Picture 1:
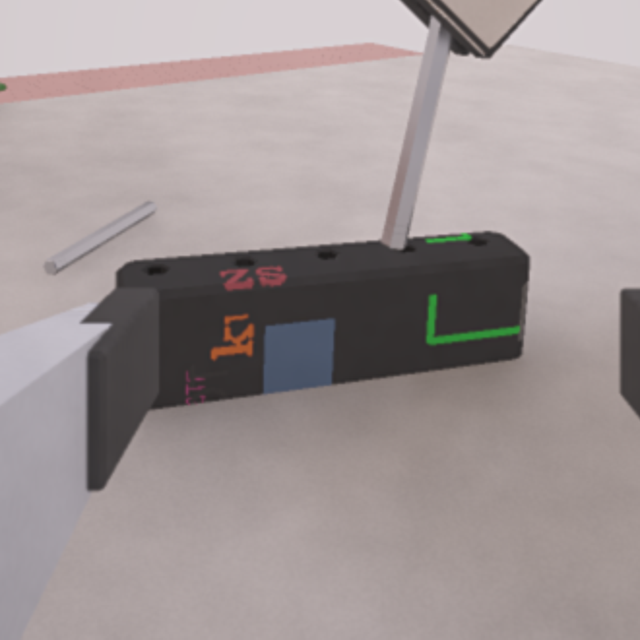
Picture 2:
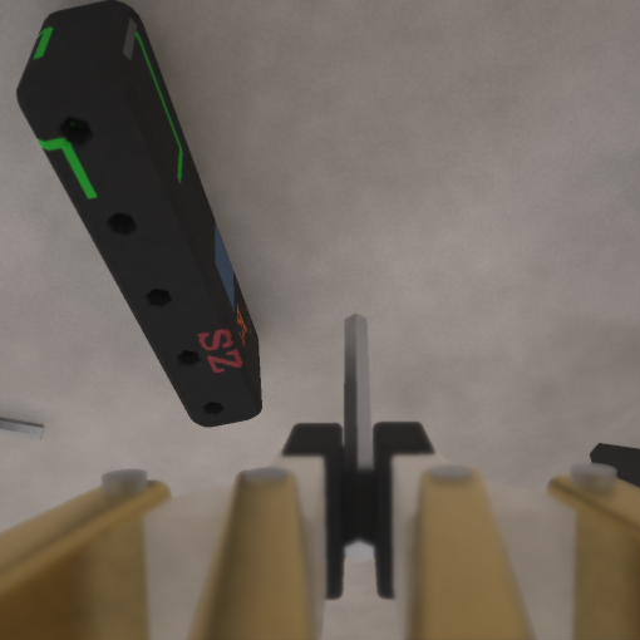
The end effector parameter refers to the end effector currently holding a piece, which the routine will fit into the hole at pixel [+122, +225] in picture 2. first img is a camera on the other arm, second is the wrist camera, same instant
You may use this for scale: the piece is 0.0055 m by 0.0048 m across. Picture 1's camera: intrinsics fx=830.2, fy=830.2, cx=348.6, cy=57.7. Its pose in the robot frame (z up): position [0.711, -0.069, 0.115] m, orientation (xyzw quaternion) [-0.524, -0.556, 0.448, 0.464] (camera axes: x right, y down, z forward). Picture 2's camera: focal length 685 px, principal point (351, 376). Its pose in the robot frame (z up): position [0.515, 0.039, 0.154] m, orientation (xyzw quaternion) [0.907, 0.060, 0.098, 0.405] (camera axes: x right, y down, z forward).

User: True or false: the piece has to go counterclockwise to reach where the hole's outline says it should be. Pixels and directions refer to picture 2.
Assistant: True.
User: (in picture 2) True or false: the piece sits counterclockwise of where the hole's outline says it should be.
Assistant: False.
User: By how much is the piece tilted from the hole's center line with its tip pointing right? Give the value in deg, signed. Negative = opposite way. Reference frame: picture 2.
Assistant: 8
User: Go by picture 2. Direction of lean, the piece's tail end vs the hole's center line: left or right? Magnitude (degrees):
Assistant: 8° left
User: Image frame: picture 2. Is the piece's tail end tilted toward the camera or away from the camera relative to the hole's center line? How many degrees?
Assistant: 11° toward
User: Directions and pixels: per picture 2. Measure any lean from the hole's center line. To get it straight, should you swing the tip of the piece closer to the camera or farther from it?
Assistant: closer
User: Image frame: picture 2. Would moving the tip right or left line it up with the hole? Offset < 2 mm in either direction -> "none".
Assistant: Left
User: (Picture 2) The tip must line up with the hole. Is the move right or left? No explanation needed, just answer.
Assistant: Left
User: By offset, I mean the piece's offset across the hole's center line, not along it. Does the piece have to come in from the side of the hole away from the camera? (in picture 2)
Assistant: Yes
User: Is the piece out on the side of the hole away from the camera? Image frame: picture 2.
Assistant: Yes
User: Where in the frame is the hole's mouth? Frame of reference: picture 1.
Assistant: (404, 247)
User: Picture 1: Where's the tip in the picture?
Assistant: (393, 245)
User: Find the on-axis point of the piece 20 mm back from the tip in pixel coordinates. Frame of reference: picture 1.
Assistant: (414, 150)
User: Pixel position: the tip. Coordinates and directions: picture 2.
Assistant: (356, 323)
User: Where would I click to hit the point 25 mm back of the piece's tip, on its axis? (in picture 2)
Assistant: (357, 396)
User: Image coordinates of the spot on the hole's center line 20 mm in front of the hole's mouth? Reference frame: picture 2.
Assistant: (113, 287)
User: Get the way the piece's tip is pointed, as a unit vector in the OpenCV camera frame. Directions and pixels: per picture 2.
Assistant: [0.00, -0.61, 0.80]
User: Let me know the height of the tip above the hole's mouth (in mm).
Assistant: 20.5
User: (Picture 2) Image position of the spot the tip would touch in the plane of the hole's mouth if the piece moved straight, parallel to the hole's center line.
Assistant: (344, 262)
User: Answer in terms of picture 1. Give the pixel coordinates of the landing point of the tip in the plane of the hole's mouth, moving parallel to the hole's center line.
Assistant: (387, 338)
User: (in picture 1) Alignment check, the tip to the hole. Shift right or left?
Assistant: Right
